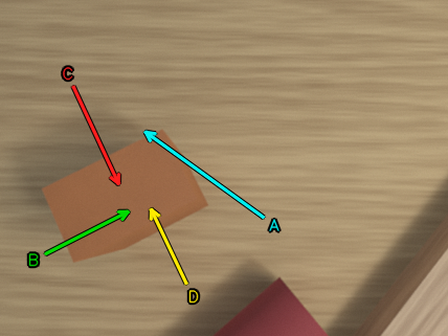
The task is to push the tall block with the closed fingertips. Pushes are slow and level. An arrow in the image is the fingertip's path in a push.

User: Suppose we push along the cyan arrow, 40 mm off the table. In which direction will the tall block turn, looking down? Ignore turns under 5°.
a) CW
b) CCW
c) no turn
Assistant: b

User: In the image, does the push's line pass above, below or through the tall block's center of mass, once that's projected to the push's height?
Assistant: Above it

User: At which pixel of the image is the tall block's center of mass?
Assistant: (140, 198)

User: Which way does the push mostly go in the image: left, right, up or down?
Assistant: left

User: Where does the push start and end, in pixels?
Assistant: From (263, 217) to (145, 132)
